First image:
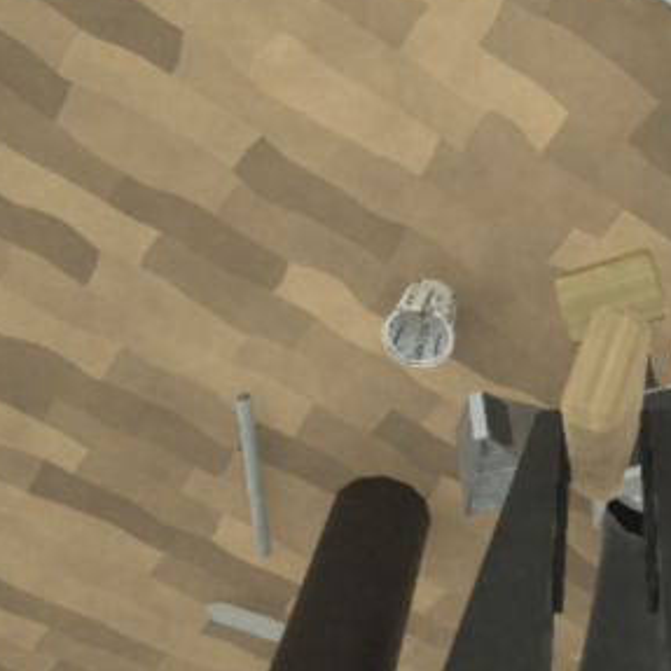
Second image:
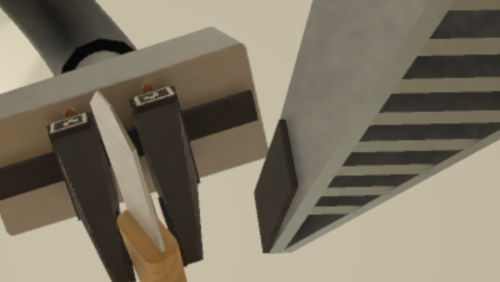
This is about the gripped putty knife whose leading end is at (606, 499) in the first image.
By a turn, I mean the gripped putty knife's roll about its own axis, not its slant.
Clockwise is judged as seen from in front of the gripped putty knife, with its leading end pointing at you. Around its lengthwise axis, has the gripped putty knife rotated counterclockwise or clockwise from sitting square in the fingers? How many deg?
counterclockwise, 18.4 degrees
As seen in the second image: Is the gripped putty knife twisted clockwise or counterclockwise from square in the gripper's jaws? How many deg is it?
counterclockwise, 18.4 degrees
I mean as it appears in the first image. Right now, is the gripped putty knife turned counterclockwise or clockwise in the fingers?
clockwise
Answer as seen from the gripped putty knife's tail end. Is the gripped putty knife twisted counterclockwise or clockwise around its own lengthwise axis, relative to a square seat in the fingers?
clockwise
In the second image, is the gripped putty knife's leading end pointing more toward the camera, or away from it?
toward
